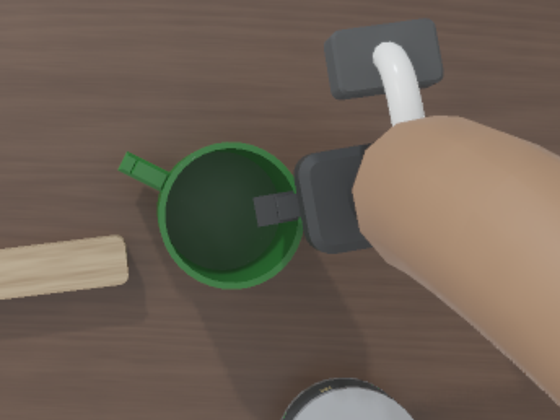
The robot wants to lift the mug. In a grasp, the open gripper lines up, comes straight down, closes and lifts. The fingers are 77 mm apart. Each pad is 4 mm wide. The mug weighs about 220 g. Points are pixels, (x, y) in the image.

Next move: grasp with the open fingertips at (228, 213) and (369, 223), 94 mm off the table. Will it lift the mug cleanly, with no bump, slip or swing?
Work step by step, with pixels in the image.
Way in: clear.
Between the pads: nothing. They close 8 mm short of it.
Answer: No.
